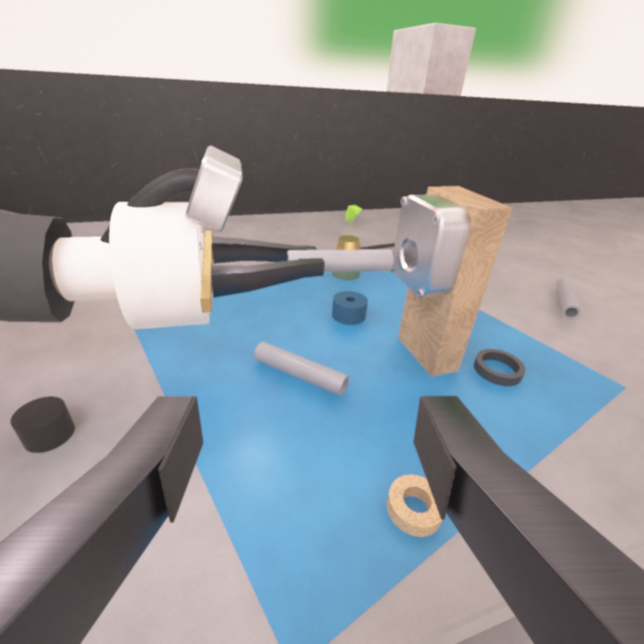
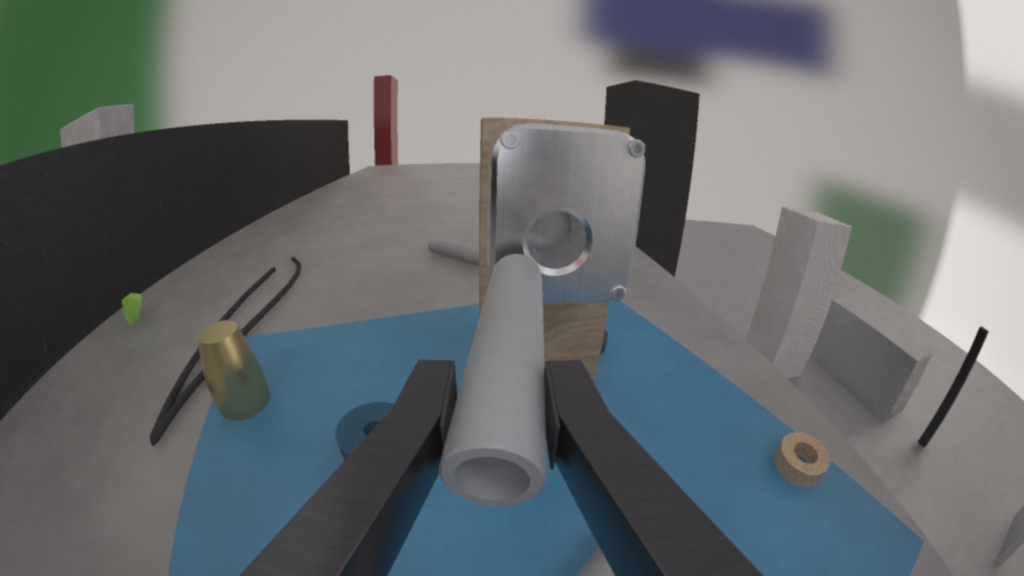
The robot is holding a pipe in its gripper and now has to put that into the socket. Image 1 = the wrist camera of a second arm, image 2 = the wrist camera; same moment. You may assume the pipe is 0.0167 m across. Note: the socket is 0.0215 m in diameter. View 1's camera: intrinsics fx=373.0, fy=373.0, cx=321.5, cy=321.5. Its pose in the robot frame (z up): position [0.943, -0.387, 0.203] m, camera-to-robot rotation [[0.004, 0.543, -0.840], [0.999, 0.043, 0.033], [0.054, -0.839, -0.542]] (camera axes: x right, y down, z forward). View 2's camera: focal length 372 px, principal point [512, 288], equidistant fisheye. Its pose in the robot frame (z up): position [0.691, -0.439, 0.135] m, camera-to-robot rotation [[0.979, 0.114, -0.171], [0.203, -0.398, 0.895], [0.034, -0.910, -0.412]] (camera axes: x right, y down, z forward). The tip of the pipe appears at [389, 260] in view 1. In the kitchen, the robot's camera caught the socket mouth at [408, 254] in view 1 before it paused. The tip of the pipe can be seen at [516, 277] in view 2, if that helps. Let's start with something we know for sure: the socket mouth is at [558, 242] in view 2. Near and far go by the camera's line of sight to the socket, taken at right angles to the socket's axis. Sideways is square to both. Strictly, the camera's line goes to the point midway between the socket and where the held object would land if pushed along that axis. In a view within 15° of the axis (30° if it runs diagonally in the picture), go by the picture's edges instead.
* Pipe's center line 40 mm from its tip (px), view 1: [339, 260]
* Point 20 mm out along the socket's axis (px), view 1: [384, 256]
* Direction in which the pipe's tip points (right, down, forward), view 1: [0.99, -0.04, 0.15]
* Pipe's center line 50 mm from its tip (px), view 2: [505, 367]
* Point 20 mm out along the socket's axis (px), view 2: [573, 262]
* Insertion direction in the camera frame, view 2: [-0.12, -0.41, 0.90]
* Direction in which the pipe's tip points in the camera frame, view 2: [0.06, -0.41, 0.91]
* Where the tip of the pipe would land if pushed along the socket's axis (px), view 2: [514, 270]
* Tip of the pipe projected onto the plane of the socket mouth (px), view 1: [396, 259]
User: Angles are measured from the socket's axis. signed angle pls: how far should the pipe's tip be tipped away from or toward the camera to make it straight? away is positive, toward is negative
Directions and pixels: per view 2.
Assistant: -5°
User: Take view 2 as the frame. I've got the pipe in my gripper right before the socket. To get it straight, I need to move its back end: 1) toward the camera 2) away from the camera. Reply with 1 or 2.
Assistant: 2
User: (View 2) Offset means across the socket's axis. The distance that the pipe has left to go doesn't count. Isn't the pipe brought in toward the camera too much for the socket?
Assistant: No
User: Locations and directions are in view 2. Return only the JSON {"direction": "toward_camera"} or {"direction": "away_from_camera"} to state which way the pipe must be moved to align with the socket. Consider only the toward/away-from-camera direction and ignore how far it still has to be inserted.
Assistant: {"direction": "toward_camera"}
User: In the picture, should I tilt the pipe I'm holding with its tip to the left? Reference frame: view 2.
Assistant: Yes
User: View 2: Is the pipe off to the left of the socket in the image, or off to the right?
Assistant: It's off to the left.
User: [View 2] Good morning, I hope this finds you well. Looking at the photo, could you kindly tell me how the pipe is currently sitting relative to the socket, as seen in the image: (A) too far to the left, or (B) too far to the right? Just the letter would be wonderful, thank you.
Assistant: A
